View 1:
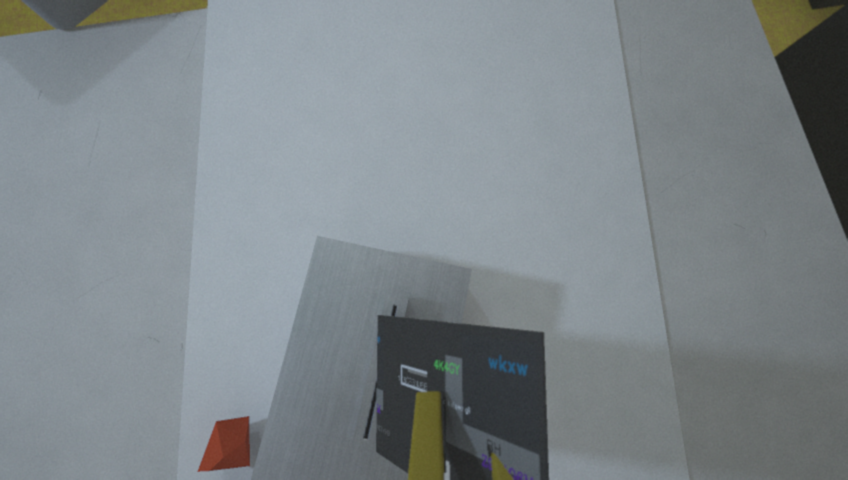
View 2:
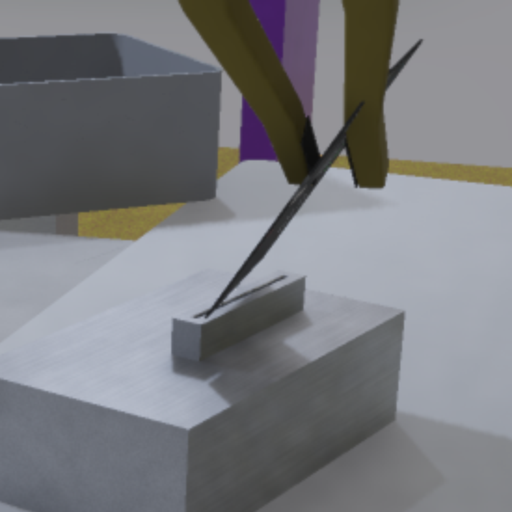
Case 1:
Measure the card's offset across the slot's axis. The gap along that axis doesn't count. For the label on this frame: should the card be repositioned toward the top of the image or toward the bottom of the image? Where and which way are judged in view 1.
Top
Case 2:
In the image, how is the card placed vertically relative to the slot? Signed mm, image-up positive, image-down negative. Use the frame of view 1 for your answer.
-4.2 mm
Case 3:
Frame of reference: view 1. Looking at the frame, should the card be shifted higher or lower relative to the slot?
Higher
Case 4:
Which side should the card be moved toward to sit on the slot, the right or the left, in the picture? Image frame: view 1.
right
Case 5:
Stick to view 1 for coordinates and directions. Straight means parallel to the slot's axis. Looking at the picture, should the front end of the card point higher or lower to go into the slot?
lower
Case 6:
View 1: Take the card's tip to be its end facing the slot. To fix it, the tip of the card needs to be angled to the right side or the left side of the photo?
It needs to be angled to the right side.
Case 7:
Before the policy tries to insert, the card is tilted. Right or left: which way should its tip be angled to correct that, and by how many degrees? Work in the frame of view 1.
Right, 32 degrees
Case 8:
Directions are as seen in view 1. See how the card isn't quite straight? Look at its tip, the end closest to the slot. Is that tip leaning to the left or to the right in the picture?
Left
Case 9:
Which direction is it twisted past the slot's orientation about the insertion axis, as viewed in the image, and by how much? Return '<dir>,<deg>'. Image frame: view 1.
counterclockwise,14
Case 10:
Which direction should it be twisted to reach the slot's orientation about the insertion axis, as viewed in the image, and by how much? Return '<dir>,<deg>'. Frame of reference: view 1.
clockwise,14
